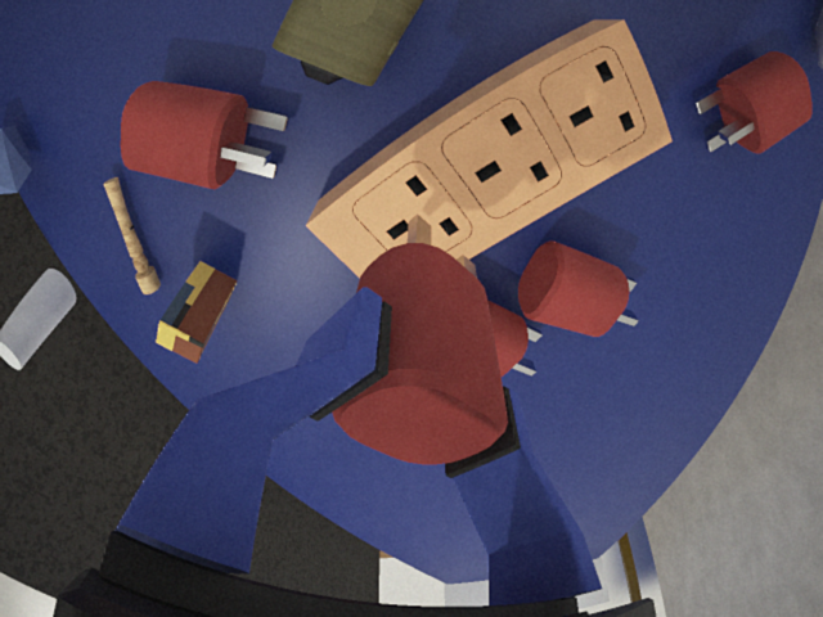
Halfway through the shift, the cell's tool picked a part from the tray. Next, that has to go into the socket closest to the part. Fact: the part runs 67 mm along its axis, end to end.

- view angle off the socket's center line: 27.0°
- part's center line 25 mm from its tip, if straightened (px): (426, 305)
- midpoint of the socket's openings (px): (413, 219)

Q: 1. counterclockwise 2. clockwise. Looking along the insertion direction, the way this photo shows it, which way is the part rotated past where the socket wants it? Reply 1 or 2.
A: 1

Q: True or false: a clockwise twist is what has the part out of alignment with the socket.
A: False
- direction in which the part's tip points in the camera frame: [0.03, -0.66, 0.75]
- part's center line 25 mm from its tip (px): (422, 306)

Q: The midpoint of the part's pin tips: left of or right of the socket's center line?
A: right
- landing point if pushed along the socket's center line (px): (421, 227)

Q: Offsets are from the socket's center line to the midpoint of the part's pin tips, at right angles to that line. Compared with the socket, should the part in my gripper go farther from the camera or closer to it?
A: It should go closer to the camera.

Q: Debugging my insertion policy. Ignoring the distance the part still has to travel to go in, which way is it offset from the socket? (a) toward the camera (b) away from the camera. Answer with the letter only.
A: b
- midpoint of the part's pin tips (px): (423, 259)

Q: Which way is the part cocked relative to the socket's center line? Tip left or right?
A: right

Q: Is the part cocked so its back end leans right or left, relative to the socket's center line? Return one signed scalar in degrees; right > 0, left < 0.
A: -2.2
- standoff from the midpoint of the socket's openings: 23 mm
